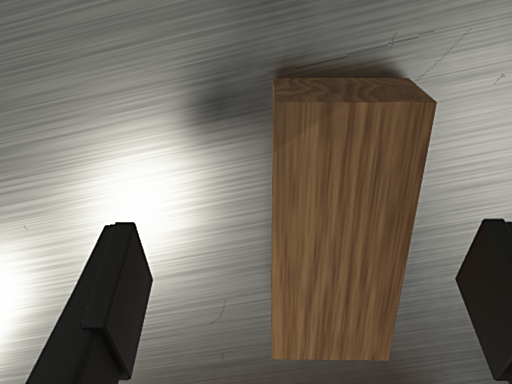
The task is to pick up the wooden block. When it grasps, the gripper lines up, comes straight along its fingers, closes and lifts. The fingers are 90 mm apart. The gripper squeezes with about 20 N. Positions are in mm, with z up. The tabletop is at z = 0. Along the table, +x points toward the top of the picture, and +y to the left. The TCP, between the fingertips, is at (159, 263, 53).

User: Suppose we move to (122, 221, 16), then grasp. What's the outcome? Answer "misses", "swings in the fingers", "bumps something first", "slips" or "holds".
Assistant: bumps something first
